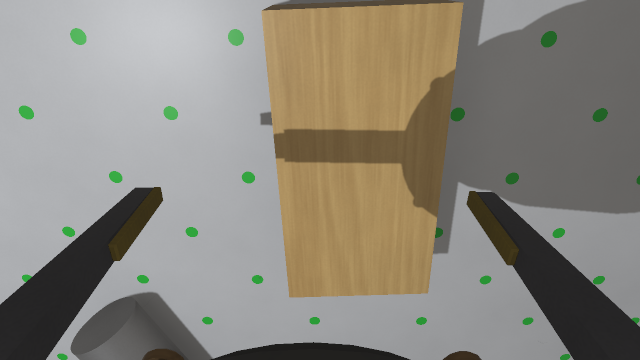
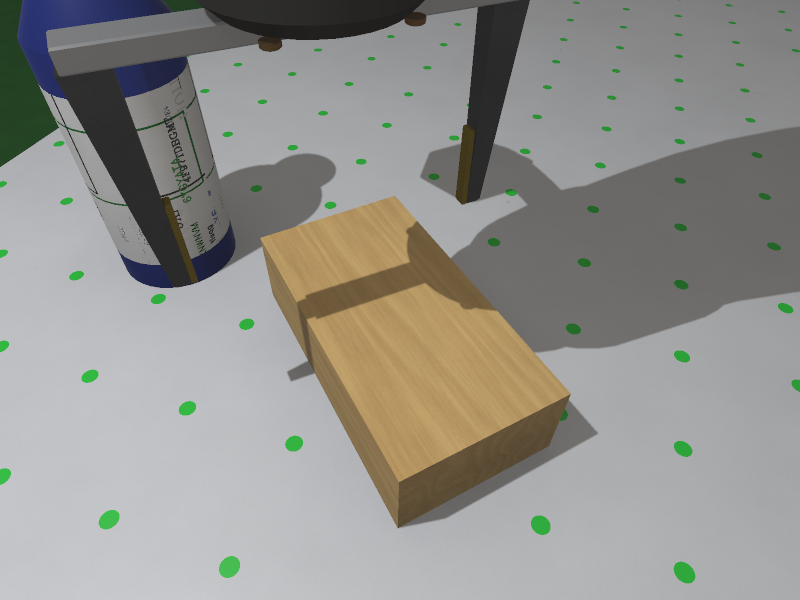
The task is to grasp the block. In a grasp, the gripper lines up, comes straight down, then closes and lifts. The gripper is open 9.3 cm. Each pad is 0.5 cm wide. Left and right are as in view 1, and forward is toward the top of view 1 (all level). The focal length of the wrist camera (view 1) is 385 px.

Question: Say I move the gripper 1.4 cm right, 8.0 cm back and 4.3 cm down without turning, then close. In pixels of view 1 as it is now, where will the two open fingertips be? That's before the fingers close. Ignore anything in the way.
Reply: [252, 291] and [438, 293]

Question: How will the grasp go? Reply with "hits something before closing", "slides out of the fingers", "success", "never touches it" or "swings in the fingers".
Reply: never touches it

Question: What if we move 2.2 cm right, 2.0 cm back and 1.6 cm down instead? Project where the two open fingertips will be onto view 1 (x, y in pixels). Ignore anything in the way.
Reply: [249, 220] and [503, 223]
